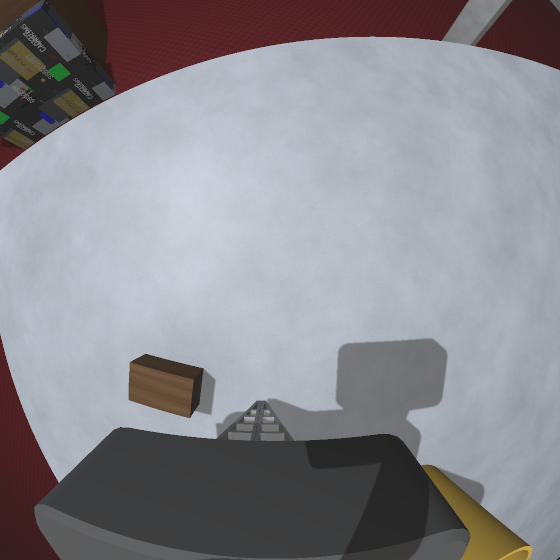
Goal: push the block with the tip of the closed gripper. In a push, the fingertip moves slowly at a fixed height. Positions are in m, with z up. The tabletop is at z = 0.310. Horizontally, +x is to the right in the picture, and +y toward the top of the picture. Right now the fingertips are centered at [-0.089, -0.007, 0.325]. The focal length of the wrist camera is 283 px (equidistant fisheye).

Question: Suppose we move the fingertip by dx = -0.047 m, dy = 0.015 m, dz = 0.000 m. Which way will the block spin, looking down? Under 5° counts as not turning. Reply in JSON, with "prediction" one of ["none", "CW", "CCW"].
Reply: {"prediction": "CCW"}
